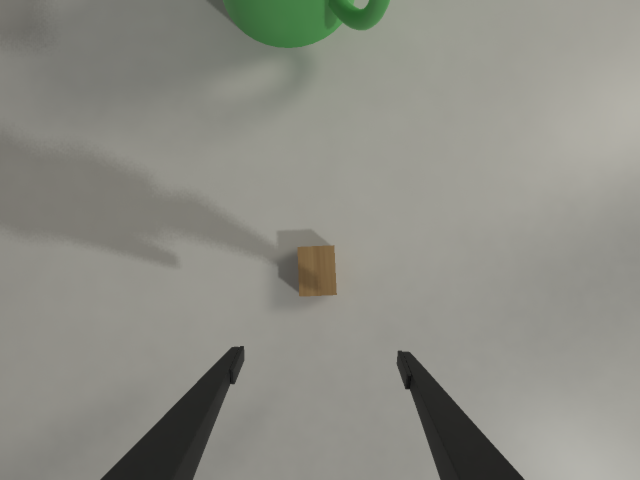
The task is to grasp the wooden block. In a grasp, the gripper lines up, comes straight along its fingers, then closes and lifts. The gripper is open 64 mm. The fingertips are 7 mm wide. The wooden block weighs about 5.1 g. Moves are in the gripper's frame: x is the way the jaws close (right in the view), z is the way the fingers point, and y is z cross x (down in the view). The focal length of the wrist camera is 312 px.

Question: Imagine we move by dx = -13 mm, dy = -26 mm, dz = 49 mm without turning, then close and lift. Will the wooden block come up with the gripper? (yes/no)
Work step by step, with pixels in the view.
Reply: Open fingertips: (240, 257) and (356, 260)
Their height above the table: 18 mm
Way in: clear.
Between the pads: nothing. They close 2 mm short of it.
Answer: no
